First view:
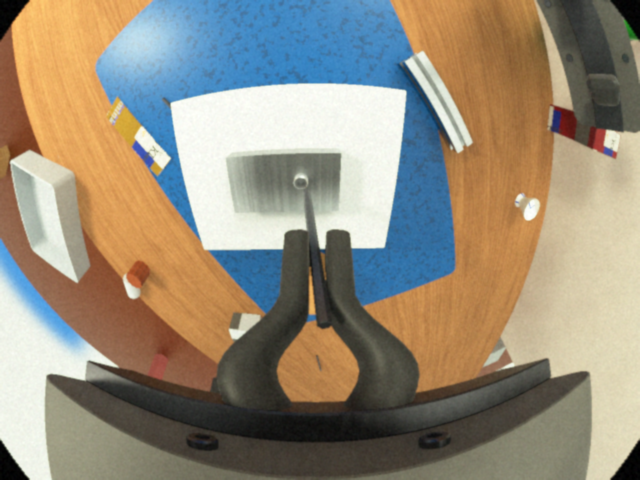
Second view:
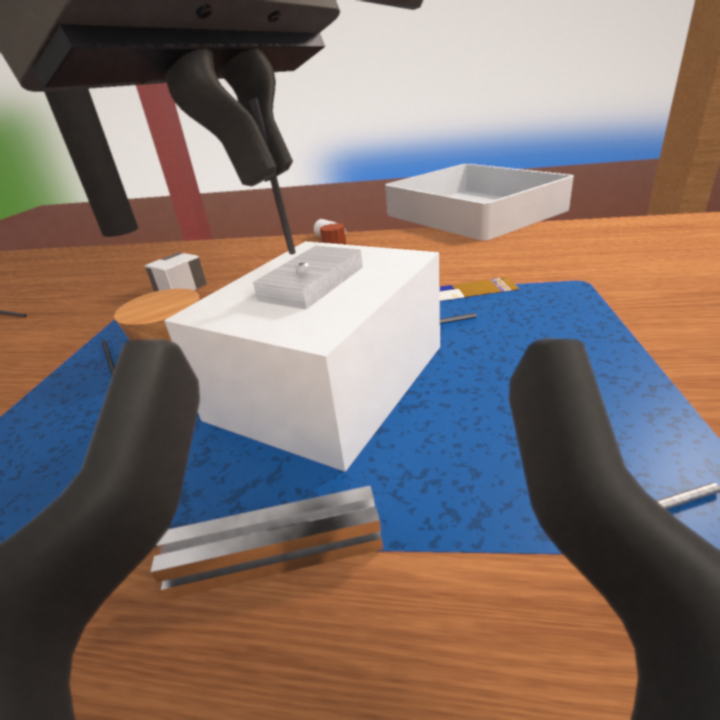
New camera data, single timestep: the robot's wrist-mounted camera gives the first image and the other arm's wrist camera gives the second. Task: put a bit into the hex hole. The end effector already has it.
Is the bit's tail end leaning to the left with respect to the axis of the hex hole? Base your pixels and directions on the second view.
yes
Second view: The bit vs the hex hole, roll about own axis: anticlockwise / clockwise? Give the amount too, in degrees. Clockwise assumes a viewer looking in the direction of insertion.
Unclear from this view: probably between 33° clockwise and 1° clockwise. I'd look again from closer, or from another side.
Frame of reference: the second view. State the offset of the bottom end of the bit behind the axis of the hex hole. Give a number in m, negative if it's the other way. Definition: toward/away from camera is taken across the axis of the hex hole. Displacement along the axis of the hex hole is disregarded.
-0.001
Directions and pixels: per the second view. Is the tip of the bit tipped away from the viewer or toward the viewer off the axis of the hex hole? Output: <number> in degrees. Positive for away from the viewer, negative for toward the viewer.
+3
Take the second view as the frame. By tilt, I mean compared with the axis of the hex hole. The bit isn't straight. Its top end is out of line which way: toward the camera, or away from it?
toward
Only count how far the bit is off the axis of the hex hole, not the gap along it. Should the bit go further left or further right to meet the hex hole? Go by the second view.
right
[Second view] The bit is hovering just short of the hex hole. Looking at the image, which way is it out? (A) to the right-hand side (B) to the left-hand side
B
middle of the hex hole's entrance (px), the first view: (300, 183)
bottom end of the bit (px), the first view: (306, 192)
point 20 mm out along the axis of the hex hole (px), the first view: (297, 205)
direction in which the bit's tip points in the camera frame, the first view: [-0.10, -0.59, 0.80]
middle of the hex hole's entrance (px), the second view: (301, 263)
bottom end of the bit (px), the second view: (292, 253)
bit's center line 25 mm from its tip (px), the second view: (277, 195)
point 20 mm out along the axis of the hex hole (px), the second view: (293, 217)
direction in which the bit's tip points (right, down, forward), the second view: [0.15, 0.80, 0.57]
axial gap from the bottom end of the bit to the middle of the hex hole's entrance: 0.005 m
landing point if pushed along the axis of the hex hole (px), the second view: (294, 265)
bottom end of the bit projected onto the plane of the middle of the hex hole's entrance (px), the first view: (306, 187)
